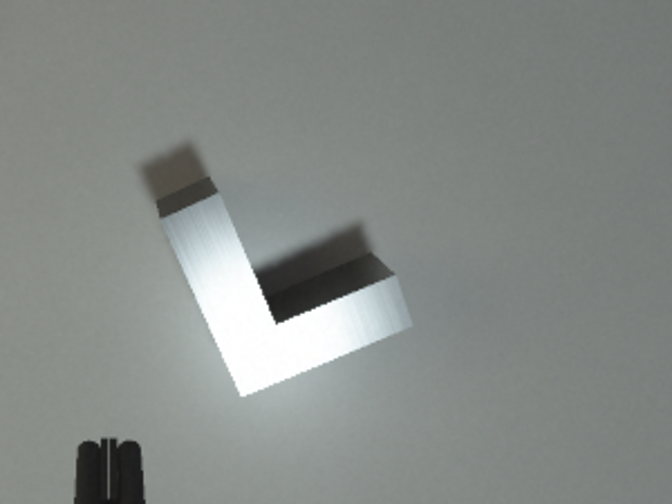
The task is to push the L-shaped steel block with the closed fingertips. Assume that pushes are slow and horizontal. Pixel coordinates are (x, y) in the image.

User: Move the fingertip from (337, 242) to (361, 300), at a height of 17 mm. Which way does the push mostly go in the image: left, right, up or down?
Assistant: down

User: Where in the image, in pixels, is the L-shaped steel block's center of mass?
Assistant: (266, 296)

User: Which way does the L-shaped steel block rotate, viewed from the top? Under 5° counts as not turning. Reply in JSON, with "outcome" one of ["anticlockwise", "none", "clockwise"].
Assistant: {"outcome": "clockwise"}
